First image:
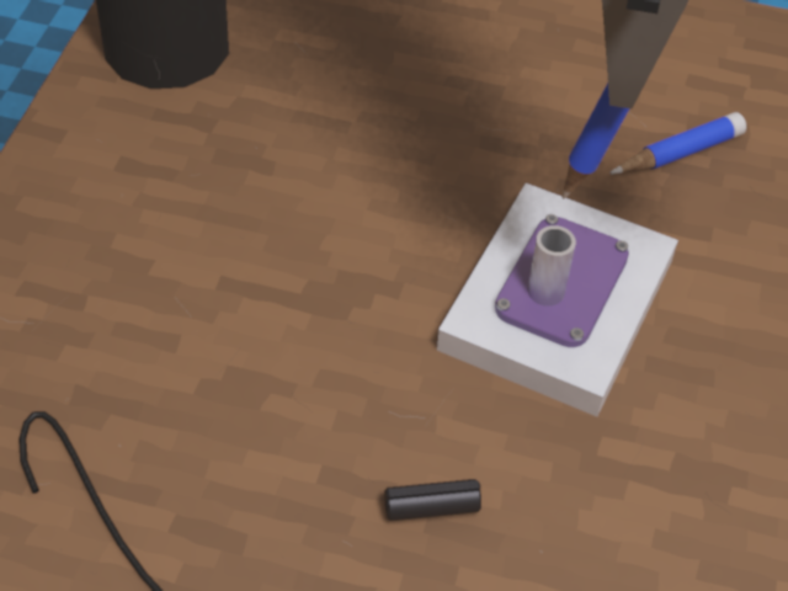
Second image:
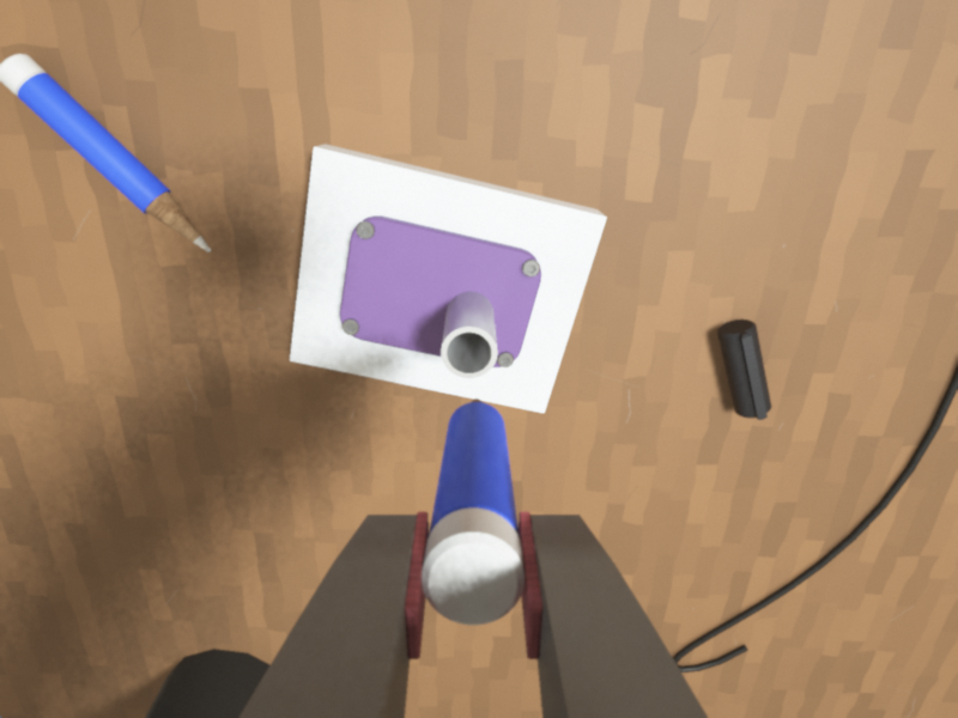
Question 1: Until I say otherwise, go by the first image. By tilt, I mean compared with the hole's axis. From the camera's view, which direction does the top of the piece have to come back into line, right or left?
Left
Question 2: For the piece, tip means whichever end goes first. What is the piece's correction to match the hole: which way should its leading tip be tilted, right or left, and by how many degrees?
Right, 12.2 degrees
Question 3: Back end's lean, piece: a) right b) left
a
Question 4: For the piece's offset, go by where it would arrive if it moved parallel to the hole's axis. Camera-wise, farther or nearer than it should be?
Nearer
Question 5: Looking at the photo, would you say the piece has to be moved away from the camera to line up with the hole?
Yes
